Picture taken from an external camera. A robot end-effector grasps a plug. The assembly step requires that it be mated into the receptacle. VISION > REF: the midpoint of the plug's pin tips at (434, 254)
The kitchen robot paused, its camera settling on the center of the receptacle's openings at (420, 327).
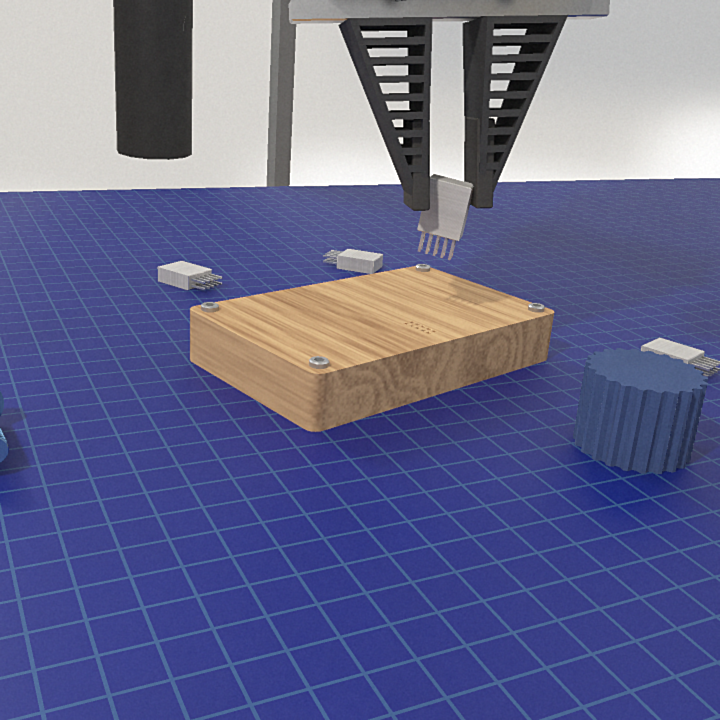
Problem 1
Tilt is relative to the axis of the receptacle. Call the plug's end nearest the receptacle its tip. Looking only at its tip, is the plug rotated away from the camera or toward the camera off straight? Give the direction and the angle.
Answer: Away from the camera, 5°
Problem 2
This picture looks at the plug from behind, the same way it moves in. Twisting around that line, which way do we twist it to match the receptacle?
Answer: Clockwise.
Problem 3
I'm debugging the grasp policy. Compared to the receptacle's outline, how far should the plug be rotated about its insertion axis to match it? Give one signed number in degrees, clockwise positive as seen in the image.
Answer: 32°
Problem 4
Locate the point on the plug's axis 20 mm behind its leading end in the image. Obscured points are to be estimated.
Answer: (448, 194)
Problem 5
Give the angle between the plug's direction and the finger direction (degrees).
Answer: 15 degrees
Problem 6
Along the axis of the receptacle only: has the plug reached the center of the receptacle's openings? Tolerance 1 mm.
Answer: No
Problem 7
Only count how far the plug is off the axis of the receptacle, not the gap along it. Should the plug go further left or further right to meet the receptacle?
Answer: left
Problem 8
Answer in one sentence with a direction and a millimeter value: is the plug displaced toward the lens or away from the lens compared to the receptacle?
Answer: It is displaced 12.6 mm away from the lens.
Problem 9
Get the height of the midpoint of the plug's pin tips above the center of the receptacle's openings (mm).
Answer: 20.8 mm
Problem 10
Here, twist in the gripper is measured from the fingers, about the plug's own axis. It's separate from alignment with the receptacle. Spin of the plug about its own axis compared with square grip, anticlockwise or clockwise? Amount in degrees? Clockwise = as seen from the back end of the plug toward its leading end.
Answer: Clockwise, 24 degrees
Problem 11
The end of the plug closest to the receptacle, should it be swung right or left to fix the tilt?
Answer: It should be swung right.
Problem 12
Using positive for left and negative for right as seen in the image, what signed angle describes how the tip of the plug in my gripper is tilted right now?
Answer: 7°
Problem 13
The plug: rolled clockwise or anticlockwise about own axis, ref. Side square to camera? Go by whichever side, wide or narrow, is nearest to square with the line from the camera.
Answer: Clockwise
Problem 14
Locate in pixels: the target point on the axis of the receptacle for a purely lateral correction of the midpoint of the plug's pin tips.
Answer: (426, 263)
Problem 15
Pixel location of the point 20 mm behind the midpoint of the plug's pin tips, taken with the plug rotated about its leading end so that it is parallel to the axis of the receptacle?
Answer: (441, 192)
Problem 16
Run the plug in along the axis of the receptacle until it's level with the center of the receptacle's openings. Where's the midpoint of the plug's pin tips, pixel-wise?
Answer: (428, 315)
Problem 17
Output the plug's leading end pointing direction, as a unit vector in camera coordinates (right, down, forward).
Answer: [-0.18, 0.88, 0.45]
